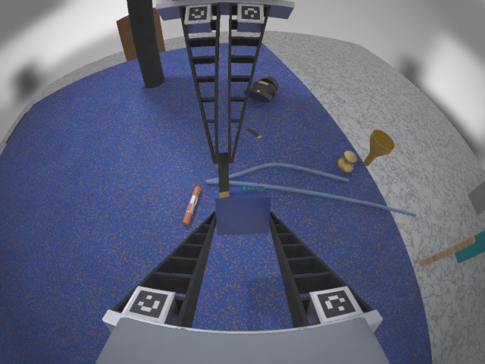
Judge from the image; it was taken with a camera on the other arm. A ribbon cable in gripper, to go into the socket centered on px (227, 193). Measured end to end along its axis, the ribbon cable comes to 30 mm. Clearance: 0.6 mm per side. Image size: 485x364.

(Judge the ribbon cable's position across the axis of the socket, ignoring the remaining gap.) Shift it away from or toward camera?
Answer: Away
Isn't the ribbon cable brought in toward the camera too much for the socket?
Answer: Yes
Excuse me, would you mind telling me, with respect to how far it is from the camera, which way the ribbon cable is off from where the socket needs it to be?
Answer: Too near the camera
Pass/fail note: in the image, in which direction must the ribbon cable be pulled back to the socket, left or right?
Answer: Right
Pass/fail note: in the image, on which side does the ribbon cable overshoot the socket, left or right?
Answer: Left
